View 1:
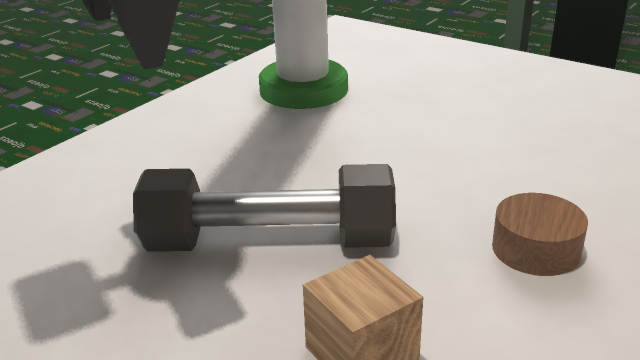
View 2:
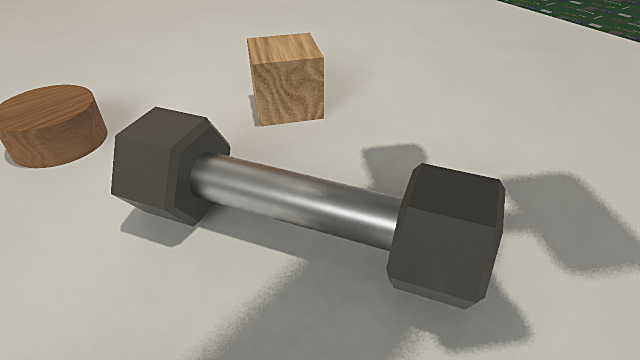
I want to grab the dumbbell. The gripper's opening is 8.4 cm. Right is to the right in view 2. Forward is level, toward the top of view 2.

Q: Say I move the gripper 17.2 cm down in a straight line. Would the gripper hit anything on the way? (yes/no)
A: yes
